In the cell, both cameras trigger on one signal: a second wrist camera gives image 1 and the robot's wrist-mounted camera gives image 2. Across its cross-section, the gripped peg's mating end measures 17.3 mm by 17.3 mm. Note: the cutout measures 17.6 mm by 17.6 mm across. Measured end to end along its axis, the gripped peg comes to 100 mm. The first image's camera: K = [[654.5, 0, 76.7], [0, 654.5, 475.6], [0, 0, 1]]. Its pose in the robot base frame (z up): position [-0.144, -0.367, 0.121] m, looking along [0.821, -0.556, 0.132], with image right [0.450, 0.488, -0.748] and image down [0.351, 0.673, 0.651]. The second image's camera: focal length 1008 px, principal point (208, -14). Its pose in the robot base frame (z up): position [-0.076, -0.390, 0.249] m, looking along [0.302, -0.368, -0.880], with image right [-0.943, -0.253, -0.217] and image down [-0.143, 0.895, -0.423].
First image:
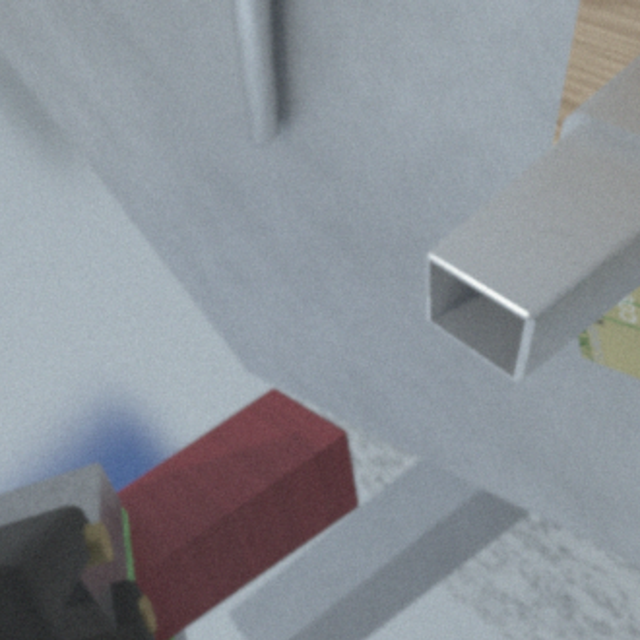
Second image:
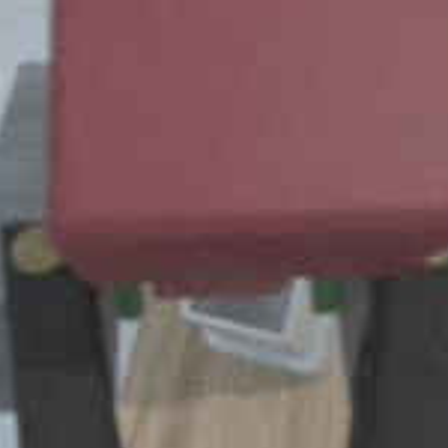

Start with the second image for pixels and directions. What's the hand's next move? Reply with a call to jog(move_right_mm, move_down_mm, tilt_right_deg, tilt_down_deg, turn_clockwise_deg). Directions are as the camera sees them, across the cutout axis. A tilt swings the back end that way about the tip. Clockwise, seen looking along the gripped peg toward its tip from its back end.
jog(-0.8, -0.2, -14, -5, 17)

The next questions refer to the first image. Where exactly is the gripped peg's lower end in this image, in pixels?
(318, 444)

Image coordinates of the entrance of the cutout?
(472, 320)

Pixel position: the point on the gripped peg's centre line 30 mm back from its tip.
(172, 544)

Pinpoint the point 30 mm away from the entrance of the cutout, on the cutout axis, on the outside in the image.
(325, 441)

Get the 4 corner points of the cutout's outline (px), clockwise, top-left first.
(429, 260), (525, 320), (513, 377), (430, 320)

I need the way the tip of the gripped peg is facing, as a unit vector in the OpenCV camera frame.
[0.83, -0.55, 0.09]

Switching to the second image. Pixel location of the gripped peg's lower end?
(213, 237)

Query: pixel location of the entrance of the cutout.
(246, 272)

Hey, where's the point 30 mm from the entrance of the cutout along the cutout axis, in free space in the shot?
(209, 238)

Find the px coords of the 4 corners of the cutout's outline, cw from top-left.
(212, 213), (306, 234), (283, 336), (186, 311)

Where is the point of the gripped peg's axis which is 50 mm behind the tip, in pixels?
(226, 175)

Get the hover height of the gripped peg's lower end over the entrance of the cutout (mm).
31.4 mm

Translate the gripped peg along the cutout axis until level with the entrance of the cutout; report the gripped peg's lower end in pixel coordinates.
(251, 273)

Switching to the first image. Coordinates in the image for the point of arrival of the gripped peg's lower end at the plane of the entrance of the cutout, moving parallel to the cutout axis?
(472, 317)
